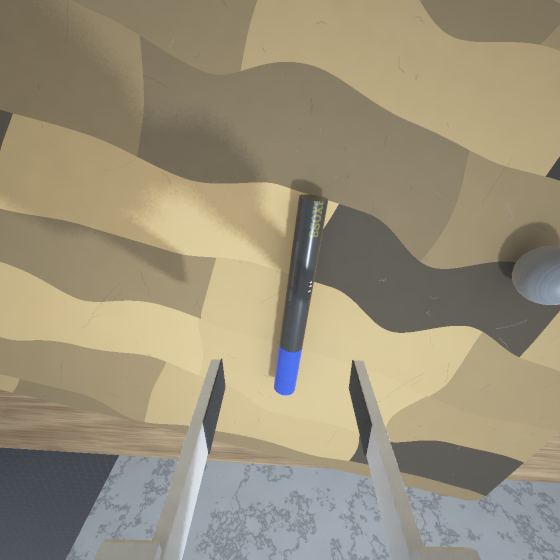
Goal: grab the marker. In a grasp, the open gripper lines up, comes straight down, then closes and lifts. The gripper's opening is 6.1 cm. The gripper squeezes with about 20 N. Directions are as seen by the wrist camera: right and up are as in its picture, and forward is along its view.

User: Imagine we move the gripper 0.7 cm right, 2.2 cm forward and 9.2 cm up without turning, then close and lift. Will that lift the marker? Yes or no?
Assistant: Yes

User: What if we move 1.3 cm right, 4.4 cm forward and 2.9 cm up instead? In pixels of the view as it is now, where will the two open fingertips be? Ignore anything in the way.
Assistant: [257, 305] and [354, 305]

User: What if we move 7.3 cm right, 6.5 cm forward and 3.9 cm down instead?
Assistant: [345, 399] and [433, 400]
